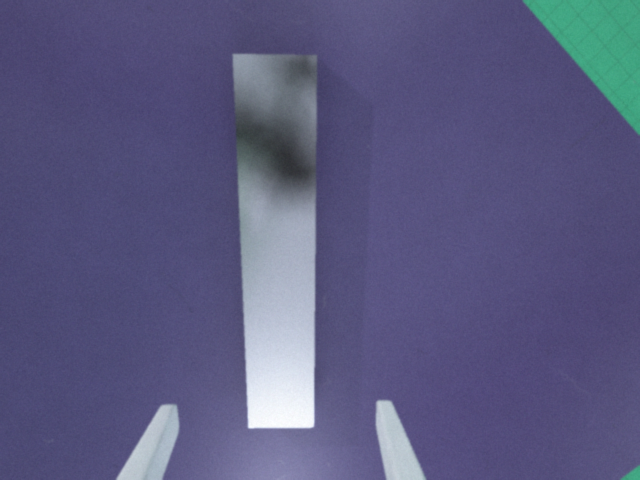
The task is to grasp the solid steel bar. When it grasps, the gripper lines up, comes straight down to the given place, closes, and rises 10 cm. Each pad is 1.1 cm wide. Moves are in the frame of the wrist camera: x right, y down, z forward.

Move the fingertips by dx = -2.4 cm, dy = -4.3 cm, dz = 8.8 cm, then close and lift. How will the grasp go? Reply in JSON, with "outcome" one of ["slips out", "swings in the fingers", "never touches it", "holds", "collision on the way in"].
{"outcome": "never touches it"}
